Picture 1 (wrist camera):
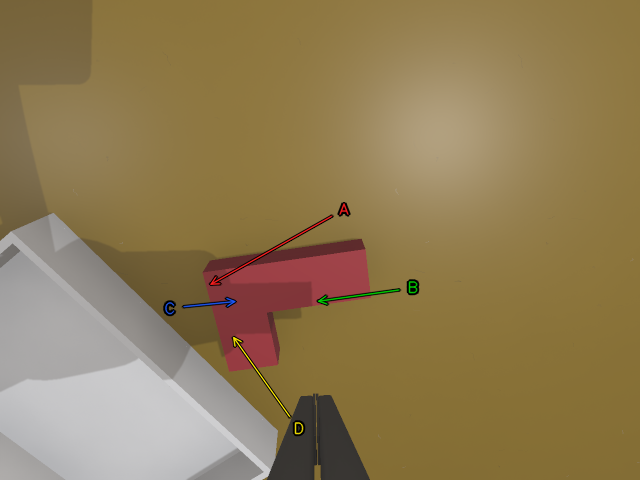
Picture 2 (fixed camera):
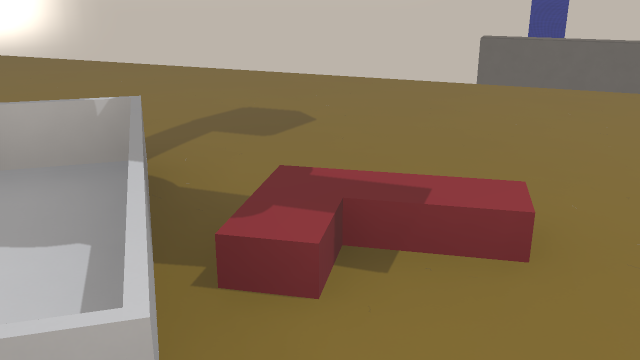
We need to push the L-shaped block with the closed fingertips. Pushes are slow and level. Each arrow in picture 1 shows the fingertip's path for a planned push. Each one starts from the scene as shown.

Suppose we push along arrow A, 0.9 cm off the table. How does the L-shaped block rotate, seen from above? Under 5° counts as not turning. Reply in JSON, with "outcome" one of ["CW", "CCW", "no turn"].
{"outcome": "CCW"}

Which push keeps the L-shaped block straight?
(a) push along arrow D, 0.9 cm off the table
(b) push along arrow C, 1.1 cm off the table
(b)
